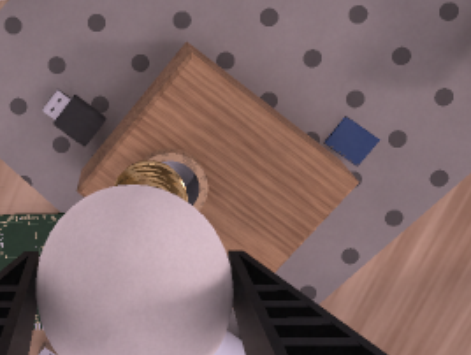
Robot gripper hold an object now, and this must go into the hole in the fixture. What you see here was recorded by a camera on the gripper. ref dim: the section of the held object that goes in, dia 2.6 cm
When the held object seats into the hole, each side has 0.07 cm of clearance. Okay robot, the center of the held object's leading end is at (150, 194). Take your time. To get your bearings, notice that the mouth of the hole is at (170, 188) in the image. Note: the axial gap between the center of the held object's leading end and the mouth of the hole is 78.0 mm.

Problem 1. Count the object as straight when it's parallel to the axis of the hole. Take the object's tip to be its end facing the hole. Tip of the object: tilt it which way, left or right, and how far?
5° to the left
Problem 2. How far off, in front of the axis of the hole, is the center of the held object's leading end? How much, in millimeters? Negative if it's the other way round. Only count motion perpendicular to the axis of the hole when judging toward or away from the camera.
32
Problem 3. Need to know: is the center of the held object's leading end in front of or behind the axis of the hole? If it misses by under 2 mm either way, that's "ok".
in front
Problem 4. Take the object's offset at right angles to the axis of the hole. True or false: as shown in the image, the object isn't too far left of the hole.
False
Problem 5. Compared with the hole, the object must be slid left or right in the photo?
Right
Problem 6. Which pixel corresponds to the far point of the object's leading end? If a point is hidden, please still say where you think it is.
(153, 225)
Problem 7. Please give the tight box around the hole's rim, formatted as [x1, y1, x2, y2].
[141, 161, 199, 215]
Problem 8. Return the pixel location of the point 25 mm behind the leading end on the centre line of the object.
(144, 227)
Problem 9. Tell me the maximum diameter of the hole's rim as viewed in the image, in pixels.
58
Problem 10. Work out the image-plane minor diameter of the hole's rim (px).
54
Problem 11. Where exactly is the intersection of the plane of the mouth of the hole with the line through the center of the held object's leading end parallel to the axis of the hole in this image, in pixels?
(147, 124)
